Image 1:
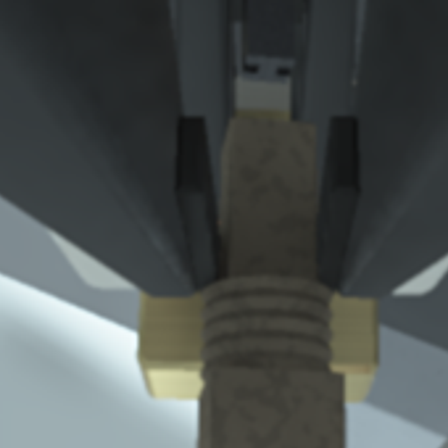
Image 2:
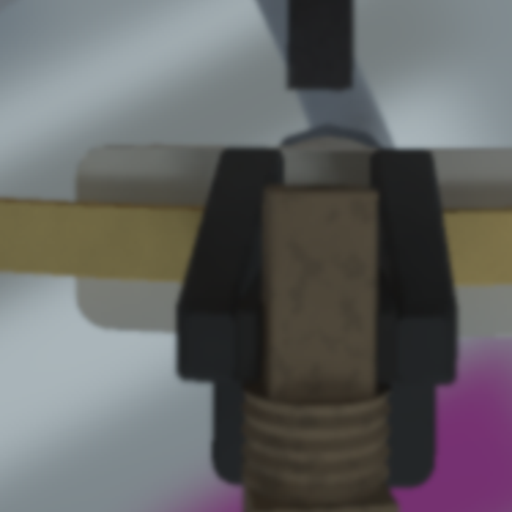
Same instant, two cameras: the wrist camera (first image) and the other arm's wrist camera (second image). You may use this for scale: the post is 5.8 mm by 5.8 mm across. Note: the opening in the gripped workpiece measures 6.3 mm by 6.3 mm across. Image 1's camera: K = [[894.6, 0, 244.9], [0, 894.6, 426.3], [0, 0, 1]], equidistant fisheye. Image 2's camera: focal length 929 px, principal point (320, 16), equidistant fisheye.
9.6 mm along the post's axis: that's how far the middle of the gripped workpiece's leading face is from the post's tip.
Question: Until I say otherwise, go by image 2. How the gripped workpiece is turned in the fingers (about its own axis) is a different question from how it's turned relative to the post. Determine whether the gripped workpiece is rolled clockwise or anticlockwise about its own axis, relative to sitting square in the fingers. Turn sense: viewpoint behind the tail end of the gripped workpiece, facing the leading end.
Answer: clockwise
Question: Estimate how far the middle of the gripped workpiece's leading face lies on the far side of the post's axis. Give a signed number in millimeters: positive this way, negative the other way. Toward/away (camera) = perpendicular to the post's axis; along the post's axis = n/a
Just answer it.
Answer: -0.1
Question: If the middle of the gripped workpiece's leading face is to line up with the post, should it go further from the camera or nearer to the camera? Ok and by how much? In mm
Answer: 0.1 mm further
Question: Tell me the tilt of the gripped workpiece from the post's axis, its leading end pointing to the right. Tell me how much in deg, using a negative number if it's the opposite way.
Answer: 0
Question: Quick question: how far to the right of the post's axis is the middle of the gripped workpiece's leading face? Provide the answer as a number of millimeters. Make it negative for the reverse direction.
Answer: 0.0
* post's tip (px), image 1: (267, 70)
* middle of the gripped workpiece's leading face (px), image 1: (267, 137)
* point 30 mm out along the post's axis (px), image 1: (267, 300)
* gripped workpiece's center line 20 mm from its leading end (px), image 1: (267, 296)
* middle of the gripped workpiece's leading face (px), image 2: (318, 187)
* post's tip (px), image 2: (319, 89)
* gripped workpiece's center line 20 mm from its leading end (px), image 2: (316, 385)
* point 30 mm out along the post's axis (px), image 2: (316, 389)
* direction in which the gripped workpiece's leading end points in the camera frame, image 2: [0.01, -0.99, 0.13]
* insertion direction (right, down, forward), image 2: [0.01, -0.99, 0.13]
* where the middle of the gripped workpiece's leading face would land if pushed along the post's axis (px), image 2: (319, 89)
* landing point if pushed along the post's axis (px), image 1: (267, 70)
